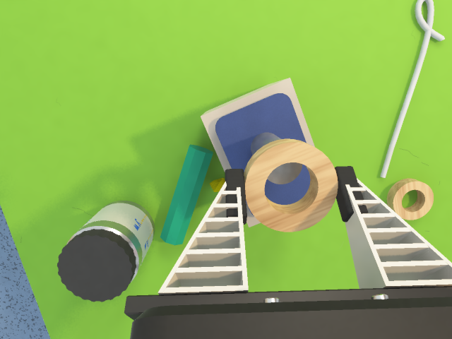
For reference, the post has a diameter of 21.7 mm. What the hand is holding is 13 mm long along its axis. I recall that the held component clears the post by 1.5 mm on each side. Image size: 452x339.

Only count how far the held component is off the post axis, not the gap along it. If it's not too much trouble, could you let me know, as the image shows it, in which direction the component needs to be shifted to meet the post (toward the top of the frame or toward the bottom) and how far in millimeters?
Toward the top of the frame, 7 mm

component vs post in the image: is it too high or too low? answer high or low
low
